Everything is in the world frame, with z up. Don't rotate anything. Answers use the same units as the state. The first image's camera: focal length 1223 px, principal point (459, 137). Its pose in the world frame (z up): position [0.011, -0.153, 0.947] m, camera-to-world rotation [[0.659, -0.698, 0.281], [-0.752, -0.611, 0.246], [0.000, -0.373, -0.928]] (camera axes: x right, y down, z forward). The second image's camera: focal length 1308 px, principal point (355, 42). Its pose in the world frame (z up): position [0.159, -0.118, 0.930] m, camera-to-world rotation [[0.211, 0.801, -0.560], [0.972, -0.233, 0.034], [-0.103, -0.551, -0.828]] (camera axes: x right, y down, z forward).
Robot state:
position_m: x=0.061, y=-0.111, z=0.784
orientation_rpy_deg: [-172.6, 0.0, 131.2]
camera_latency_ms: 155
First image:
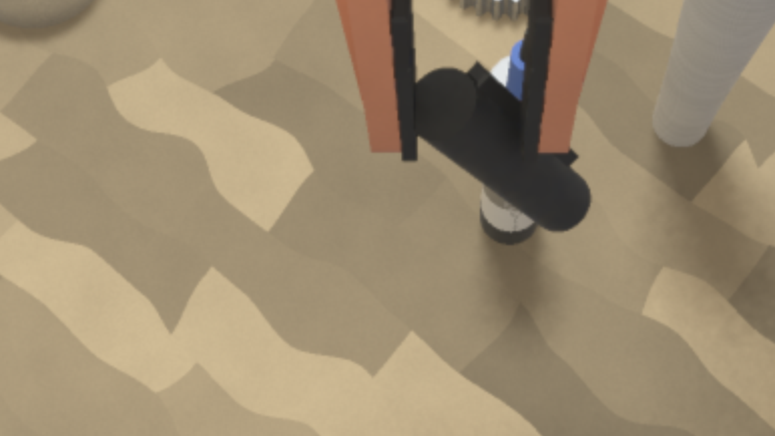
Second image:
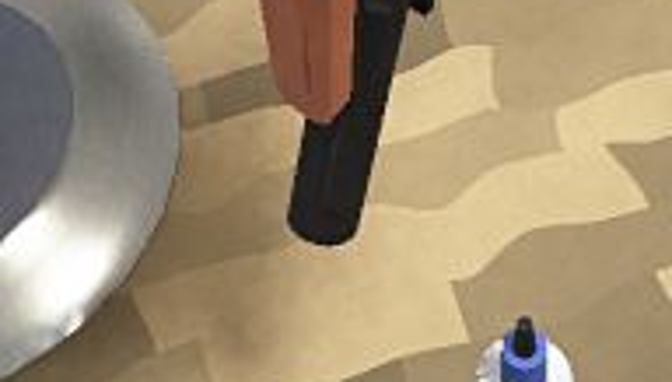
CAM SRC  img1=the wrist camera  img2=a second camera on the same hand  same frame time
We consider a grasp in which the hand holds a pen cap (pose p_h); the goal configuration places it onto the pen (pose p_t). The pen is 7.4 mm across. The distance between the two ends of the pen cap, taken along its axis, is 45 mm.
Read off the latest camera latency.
155 ms
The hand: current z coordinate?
0.784 m
